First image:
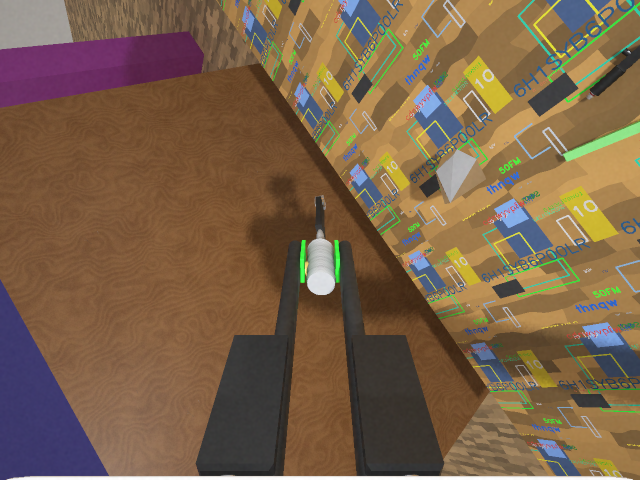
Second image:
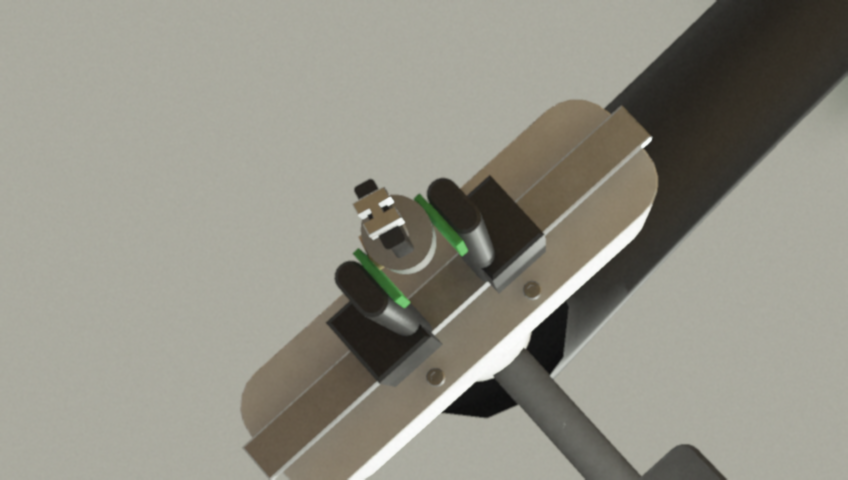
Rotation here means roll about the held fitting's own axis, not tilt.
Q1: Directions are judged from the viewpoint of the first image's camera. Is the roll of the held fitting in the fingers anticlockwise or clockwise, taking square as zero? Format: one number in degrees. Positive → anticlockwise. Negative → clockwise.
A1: 13.6

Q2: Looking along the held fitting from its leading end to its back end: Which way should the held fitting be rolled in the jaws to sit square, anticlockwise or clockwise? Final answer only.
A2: Anticlockwise

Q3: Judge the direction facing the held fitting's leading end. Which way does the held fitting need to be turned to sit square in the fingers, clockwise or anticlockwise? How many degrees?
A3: Anticlockwise, 13.6°

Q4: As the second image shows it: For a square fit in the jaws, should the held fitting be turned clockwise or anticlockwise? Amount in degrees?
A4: Anticlockwise, 13.6°
